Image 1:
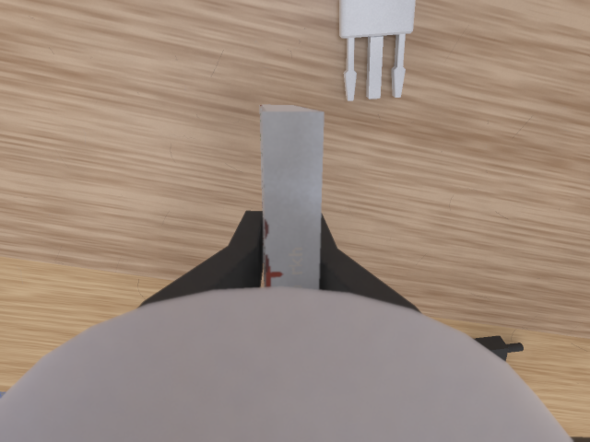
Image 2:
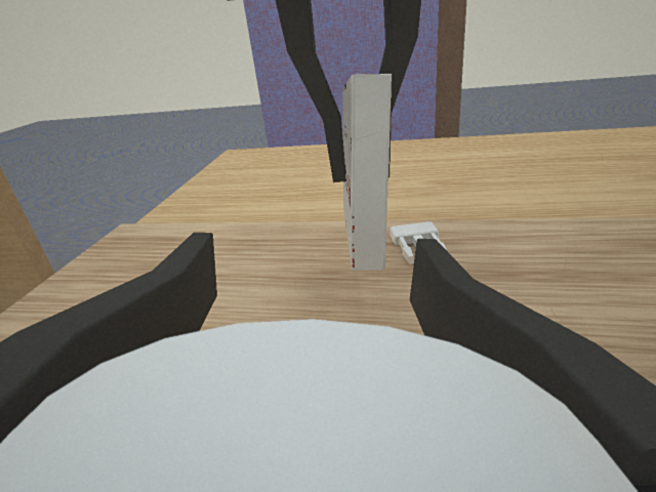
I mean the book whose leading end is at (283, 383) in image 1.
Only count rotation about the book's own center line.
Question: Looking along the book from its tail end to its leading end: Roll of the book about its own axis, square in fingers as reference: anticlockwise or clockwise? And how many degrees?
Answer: anticlockwise, 5°
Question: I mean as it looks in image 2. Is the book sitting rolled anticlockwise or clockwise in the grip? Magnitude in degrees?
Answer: clockwise, 5°
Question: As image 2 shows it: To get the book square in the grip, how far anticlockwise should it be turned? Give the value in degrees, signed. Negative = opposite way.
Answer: 5
